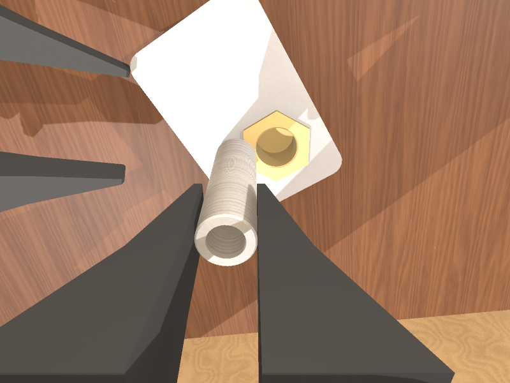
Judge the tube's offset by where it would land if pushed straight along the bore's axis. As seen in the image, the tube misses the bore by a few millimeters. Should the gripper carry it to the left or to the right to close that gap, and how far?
To the right, 18.0 mm

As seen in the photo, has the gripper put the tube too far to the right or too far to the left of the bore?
It has put it too far to the left.

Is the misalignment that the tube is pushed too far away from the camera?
Yes

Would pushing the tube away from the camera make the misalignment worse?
Yes
